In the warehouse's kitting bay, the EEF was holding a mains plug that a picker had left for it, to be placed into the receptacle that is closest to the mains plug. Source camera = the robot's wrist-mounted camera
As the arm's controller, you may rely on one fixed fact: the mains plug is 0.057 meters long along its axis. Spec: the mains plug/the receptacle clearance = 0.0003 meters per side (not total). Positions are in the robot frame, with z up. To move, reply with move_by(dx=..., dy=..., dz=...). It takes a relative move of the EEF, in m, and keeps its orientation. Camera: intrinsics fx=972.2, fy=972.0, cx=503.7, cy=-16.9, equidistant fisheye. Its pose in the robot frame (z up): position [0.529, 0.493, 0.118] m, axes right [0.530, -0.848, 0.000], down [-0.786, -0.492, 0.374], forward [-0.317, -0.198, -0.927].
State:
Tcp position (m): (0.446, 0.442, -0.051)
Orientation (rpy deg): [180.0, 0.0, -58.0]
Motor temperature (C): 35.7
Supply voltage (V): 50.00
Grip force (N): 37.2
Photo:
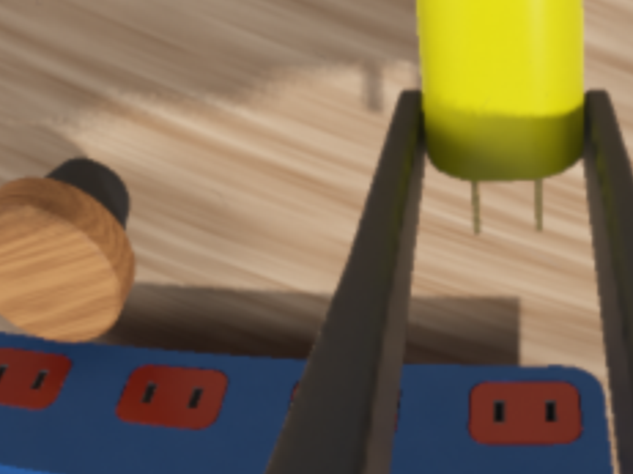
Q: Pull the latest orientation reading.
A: [180.0, 0.0, -58.0]

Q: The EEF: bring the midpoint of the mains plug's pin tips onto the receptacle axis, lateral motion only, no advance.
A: move_by(dx=0.002, dy=-0.004, dz=-0.003)
